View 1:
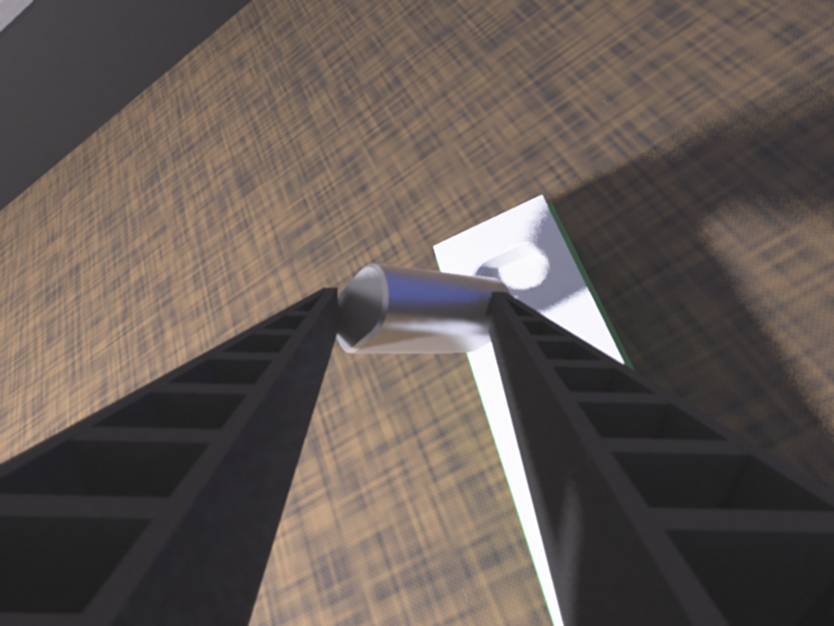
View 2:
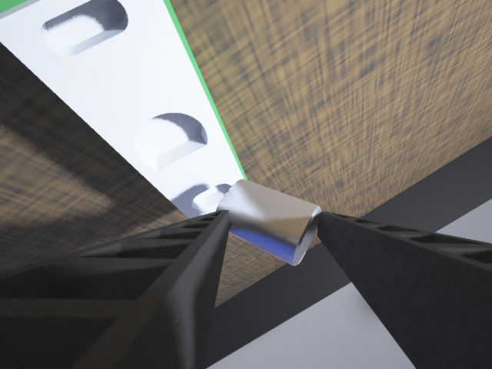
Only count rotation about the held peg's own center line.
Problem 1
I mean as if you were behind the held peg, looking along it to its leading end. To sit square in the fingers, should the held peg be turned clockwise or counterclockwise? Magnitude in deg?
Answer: 24° clockwise
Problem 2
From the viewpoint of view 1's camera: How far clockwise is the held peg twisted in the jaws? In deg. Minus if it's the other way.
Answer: -24
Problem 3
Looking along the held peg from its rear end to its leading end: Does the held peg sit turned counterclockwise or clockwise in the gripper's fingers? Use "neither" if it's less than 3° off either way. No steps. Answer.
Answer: Counterclockwise
